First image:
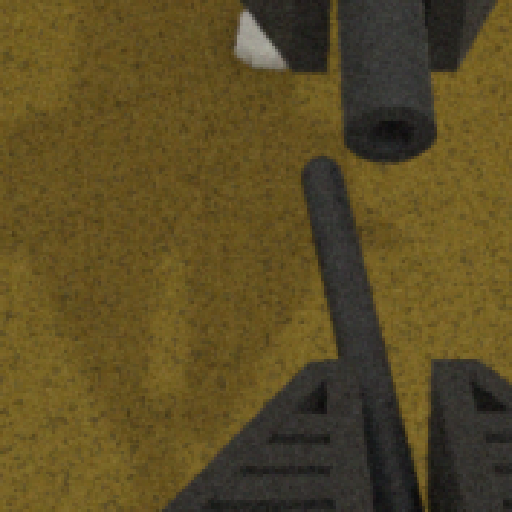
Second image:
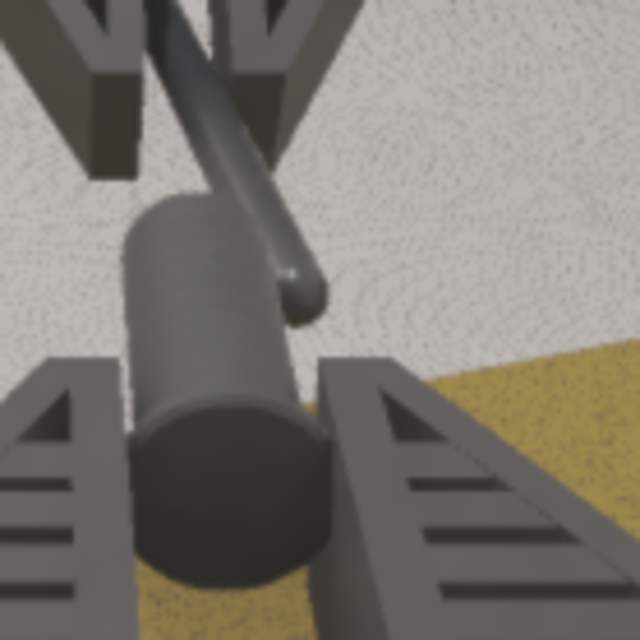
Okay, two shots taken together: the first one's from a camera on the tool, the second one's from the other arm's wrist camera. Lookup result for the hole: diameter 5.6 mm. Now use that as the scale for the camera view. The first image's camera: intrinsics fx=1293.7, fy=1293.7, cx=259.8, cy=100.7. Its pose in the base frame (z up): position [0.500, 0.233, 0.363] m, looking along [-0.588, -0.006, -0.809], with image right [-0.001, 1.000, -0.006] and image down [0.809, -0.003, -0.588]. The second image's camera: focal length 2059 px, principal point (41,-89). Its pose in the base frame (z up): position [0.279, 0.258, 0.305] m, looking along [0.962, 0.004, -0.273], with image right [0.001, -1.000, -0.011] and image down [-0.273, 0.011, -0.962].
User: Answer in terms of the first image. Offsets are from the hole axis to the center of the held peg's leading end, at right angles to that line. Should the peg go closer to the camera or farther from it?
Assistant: Closer

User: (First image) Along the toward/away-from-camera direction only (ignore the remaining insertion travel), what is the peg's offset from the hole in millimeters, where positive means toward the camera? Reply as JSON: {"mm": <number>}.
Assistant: {"mm": -3.9}

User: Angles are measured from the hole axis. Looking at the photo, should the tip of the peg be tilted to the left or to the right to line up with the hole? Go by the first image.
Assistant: To the right.

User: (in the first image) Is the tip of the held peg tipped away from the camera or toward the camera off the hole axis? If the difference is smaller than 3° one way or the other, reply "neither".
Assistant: neither
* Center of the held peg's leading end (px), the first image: (318,161)
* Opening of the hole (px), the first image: (390,135)
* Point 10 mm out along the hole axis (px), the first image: (395,207)
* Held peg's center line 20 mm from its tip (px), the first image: (351,305)
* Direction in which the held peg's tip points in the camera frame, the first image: [-0.15, -0.74, 0.65]
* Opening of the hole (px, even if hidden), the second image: (194,258)
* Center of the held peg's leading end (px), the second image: (304,311)
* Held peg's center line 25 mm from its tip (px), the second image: (225,152)
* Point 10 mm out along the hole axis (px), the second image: (185,194)
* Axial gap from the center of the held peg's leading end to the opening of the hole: 0.02 cm
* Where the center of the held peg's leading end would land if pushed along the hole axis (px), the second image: (304,313)
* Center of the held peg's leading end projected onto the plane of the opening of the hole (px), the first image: (318,159)
